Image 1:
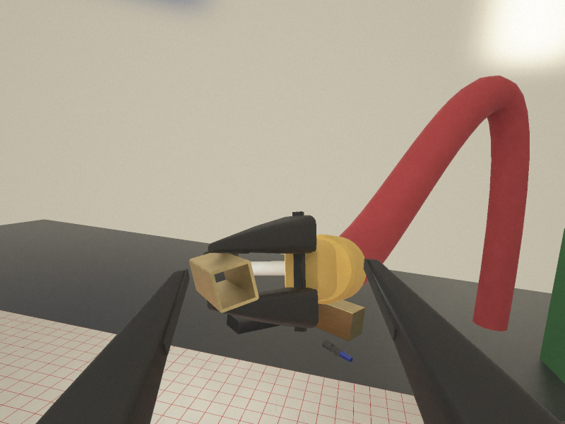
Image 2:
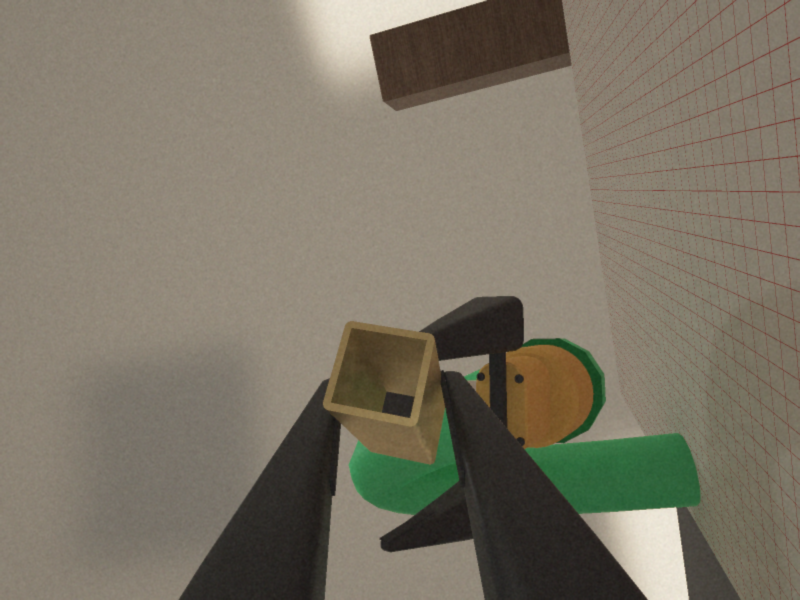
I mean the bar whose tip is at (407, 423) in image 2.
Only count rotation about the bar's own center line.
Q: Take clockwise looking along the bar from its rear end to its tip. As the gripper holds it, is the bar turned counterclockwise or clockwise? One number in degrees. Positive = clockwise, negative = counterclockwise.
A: 16
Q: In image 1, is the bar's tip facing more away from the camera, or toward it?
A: toward
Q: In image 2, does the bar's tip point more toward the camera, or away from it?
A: away
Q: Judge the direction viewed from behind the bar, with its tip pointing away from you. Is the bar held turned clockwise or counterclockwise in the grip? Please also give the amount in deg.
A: clockwise, 16 deg
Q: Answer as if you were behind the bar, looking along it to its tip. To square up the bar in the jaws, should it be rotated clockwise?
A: no
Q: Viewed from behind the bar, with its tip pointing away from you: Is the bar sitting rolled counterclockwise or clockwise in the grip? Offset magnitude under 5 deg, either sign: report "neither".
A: clockwise
